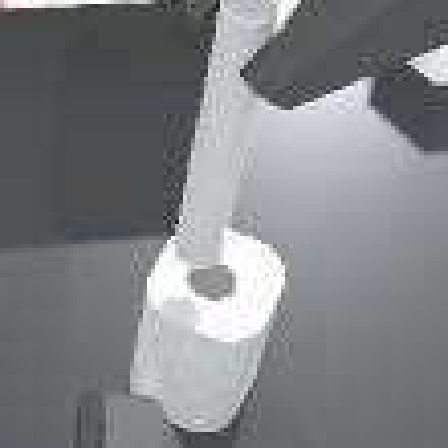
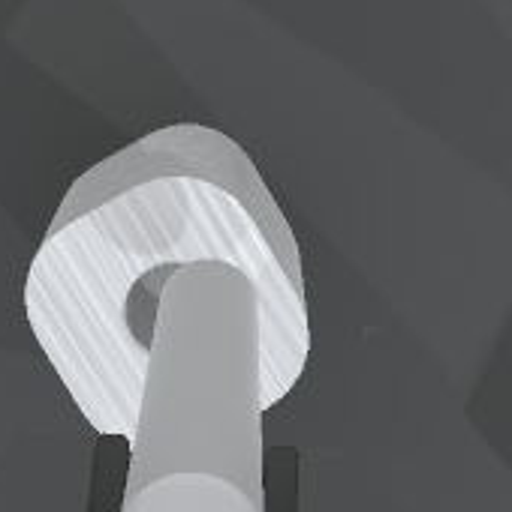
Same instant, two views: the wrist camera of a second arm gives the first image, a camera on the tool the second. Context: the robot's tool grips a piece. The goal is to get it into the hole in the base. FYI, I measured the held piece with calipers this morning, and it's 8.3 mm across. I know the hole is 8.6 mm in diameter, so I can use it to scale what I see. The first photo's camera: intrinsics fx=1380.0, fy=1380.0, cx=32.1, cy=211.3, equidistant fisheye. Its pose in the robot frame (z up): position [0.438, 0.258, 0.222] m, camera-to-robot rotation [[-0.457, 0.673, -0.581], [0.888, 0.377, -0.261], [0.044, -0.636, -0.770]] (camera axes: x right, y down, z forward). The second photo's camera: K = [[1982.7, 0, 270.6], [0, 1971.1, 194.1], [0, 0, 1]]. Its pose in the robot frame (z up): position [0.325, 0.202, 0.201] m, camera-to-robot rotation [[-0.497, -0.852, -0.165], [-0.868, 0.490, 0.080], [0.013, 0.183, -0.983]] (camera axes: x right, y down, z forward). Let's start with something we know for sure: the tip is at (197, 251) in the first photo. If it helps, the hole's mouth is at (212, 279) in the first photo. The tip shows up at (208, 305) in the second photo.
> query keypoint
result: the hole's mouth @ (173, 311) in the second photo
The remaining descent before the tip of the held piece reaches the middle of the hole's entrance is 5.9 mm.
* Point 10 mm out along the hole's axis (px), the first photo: (221, 244)
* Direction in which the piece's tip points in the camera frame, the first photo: [-0.04, 0.64, 0.77]
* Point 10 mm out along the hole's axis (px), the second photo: (169, 340)
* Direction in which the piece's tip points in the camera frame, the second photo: [-0.01, -0.18, 0.98]
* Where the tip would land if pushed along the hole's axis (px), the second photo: (209, 289)
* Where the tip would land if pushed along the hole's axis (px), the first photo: (192, 272)

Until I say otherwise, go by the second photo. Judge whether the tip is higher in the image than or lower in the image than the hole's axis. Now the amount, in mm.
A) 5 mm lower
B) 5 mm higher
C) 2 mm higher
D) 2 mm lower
C

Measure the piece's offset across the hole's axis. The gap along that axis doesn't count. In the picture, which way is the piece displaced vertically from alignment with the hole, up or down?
Up

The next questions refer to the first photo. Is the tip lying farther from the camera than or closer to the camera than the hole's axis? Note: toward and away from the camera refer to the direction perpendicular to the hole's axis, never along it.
Farther
